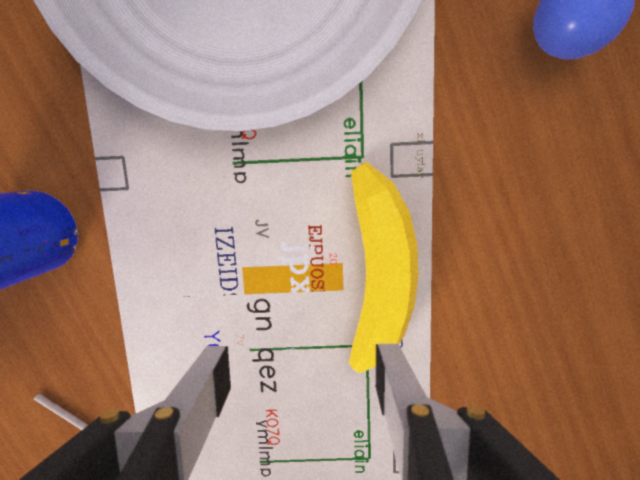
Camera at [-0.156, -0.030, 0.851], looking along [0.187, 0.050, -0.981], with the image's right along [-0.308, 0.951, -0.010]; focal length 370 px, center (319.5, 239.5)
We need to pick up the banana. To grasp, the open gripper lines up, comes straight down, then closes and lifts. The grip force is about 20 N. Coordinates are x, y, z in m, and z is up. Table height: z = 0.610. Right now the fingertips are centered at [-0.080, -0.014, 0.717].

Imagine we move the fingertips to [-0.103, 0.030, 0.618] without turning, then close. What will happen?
It's held firmly, and lifts cleanly.
